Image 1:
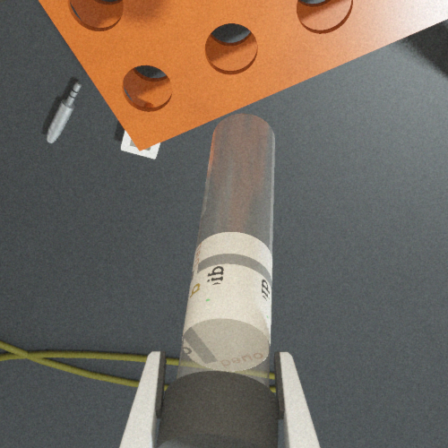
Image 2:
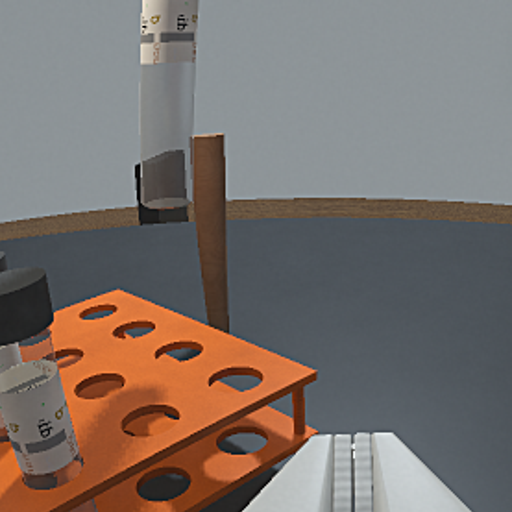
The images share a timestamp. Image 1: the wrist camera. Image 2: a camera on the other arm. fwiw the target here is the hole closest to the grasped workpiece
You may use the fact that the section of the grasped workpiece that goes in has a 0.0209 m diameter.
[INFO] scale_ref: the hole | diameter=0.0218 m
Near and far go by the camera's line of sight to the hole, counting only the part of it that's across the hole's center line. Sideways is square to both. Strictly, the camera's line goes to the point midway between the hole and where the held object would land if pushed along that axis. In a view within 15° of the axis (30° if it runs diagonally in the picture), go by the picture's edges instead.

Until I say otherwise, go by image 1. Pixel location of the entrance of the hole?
[231, 49]
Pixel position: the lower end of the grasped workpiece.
[243, 139]
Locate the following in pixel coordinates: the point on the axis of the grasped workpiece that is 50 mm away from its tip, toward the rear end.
[234, 242]
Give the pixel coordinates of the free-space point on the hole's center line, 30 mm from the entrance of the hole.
[232, 84]
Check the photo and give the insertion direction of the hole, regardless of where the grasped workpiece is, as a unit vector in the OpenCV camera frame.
[0.02, -0.70, 0.72]
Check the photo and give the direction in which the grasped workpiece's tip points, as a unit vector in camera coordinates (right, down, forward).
[0.09, -0.72, 0.68]
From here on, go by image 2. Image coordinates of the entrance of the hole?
[178, 351]
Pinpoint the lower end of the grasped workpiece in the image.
[167, 203]
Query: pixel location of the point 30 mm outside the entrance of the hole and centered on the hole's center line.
[170, 286]
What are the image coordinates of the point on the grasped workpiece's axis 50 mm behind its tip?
[167, 80]
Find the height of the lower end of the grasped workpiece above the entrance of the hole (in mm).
64.2 mm
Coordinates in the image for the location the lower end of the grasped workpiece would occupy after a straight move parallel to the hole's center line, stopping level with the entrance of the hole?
[182, 347]
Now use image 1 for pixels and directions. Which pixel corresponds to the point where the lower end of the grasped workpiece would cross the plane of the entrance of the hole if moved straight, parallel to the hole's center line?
[239, 54]
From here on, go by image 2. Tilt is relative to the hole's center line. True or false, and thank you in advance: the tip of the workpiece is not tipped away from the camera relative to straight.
False
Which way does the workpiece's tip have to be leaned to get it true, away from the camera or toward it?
Toward
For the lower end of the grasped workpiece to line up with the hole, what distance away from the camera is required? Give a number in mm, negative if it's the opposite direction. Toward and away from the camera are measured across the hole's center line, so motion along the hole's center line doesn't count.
-3.7
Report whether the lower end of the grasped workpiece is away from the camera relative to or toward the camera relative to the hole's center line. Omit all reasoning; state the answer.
Away
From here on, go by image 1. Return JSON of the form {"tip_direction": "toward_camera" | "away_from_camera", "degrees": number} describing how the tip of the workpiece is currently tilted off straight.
{"tip_direction": "toward_camera", "degrees": 2}
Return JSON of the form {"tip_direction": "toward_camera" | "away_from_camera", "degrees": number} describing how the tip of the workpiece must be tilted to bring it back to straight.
{"tip_direction": "away_from_camera", "degrees": 2}
